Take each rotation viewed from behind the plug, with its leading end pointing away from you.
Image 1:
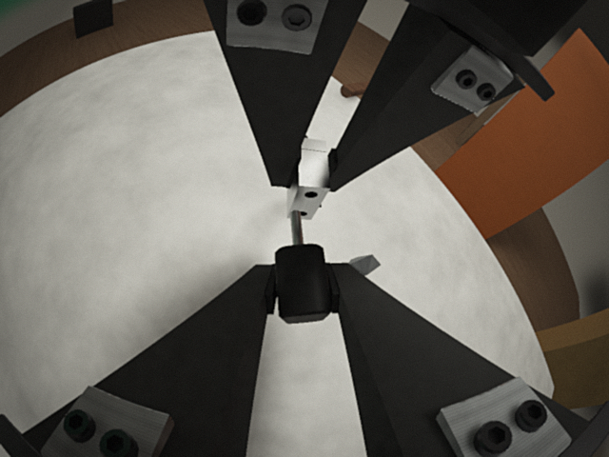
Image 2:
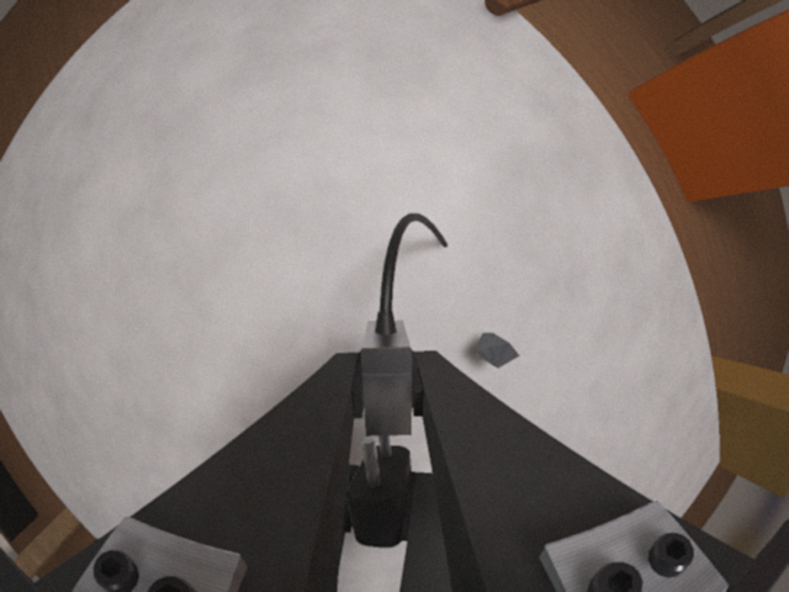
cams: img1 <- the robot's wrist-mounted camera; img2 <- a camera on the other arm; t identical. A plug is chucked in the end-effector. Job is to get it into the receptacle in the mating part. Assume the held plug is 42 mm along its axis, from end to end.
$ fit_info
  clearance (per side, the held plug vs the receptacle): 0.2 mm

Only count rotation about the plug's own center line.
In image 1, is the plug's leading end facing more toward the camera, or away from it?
away
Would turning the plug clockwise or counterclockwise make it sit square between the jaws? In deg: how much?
0°
